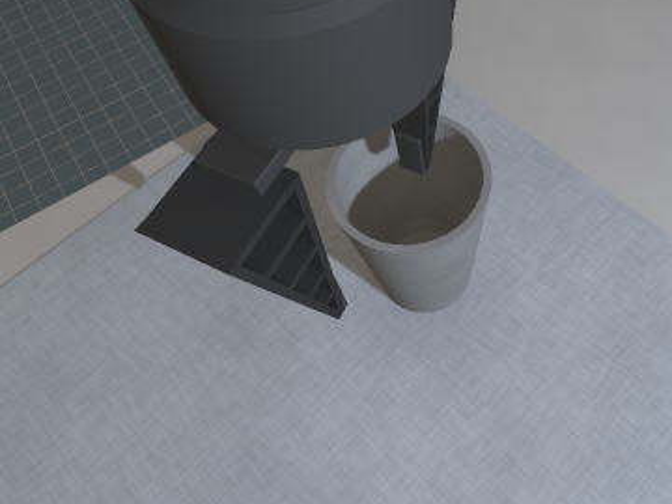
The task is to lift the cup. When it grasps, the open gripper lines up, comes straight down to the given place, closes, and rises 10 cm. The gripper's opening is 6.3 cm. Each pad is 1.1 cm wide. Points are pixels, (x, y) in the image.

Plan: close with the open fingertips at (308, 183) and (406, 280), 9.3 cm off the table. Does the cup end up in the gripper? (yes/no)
no
